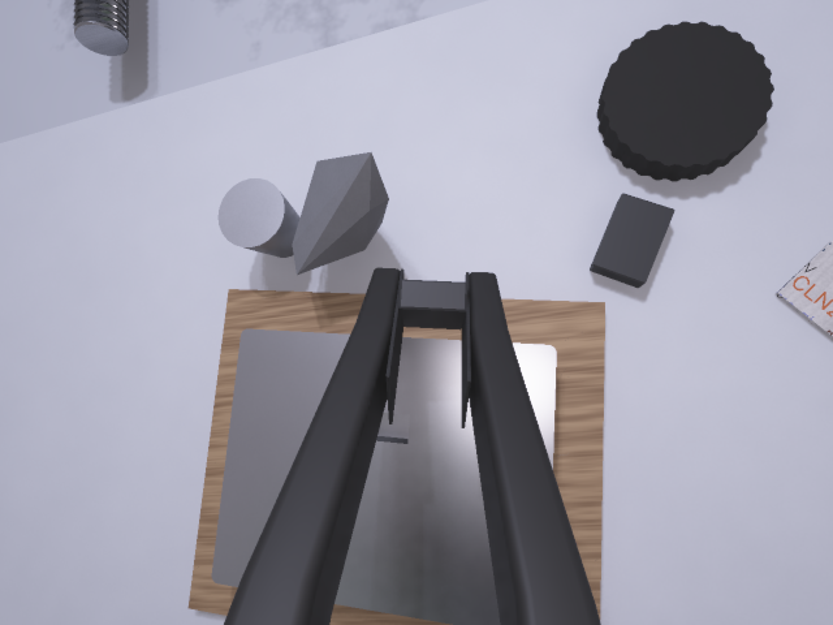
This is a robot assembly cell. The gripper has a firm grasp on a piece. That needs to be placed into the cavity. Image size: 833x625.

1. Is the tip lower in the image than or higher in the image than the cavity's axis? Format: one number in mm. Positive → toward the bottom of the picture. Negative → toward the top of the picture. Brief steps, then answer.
Tip at (433, 316), cavity at (380, 426)
Gap along the axis ≈ 4.9 mm
Pushed straight in, it lands at (435, 318)
Its miss has a component of 108.1 px toward the top of the picture
Scale that way ≈ 3.11 px/mm
Offset = 108.1 / 3.11 = 34.8 mm
Answer: -34.8

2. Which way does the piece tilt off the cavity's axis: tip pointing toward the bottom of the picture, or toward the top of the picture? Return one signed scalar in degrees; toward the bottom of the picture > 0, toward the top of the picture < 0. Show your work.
Tip at (433, 316)
20 mm back along its center line: (433, 301)
If it were straight, that would be at (421, 306)
The difference has a component of 4.4 px toward the top of the picture
At about 3.58 px/mm, that's 4.4 / 3.58 = 1.2 mm
Its rear end leans asin(1.2 / 20) = 3° that way, so its tip points toward the bottom of the picture
Answer: 3
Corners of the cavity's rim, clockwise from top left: (354, 410), (409, 415), (407, 444), (351, 438)
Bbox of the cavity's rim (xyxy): [351, 410, 409, 444]
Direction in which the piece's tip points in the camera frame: [0.03, 0.21, 0.98]
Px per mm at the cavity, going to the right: 3.0
